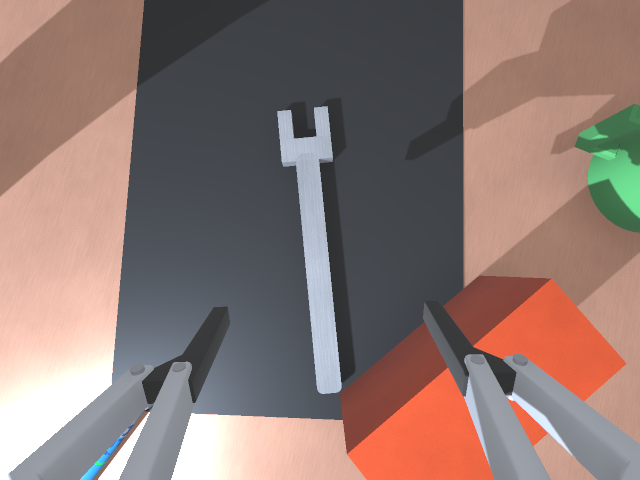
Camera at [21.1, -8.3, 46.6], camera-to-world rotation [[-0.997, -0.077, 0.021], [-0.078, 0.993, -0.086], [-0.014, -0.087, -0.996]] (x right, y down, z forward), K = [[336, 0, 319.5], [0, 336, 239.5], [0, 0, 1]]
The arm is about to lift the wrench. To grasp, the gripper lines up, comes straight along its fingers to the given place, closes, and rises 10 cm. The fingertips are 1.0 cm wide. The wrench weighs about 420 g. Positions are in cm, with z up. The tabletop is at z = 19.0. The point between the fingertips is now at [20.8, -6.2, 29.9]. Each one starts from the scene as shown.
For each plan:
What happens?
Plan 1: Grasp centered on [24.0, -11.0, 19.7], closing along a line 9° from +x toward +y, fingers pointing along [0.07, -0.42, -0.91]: It's held firmly, and lifts cleanly.
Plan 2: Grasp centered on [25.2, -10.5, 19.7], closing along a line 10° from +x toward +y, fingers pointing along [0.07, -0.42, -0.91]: It's held firmly, and lifts cleanly.
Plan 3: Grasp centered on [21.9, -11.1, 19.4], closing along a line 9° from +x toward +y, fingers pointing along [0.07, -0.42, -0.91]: It's held firmly, and lifts cleanly.
